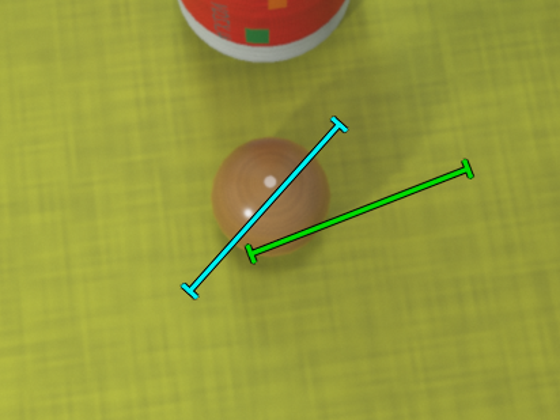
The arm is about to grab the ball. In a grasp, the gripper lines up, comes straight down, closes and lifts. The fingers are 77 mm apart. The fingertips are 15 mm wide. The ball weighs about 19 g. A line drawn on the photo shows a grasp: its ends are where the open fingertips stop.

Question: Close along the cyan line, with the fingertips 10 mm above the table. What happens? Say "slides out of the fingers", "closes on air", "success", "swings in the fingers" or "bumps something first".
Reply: success
